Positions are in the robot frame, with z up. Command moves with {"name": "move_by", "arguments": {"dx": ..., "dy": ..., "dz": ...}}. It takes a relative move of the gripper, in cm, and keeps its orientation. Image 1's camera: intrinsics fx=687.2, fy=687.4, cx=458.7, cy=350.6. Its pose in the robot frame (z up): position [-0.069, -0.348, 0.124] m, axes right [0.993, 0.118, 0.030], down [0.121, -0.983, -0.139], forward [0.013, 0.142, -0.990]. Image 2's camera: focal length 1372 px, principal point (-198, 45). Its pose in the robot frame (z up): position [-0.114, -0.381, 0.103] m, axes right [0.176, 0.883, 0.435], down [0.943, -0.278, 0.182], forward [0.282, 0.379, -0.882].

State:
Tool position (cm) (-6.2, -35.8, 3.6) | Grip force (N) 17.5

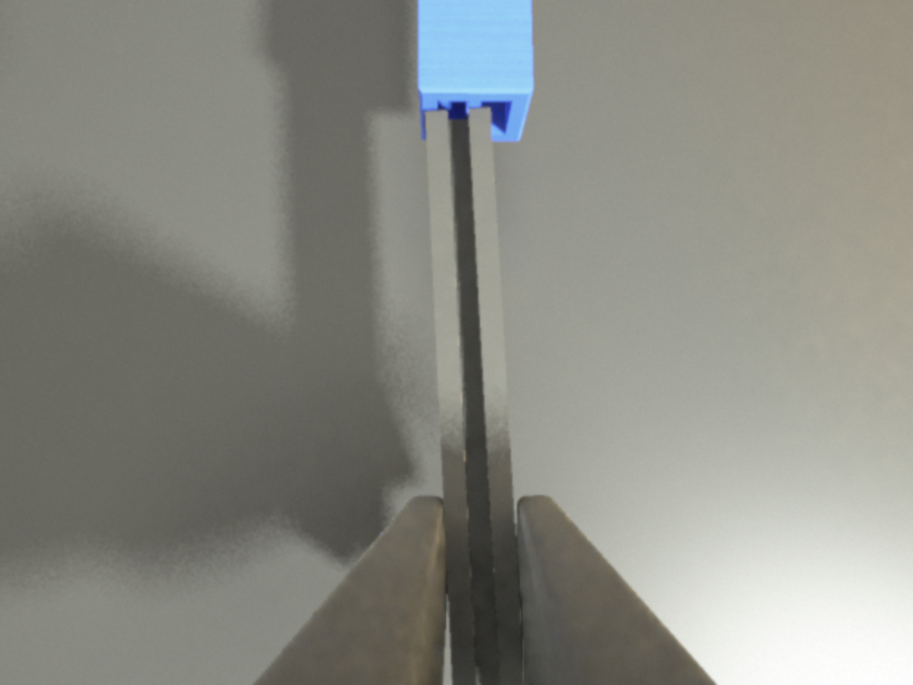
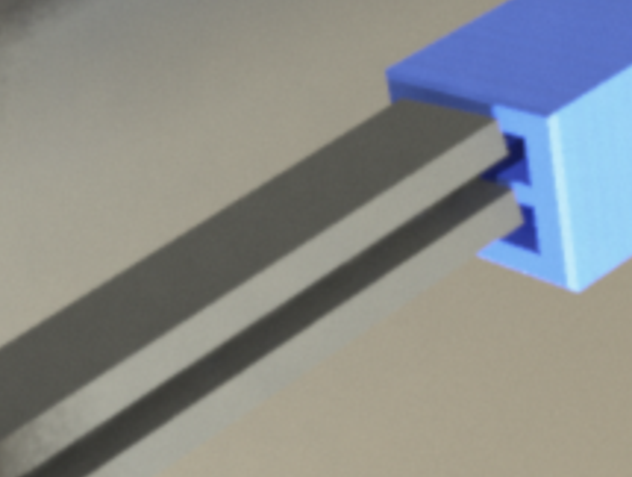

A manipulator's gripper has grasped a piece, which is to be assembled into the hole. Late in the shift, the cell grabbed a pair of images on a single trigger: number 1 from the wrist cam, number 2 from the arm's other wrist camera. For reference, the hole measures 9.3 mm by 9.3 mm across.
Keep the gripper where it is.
{"name": "move_by", "arguments": {"dx": 0.0, "dy": 0.0, "dz": 0.0}}

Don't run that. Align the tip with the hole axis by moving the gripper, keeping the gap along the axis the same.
{"name": "move_by", "arguments": {"dx": 0.2, "dy": 0.0, "dz": 0.0}}
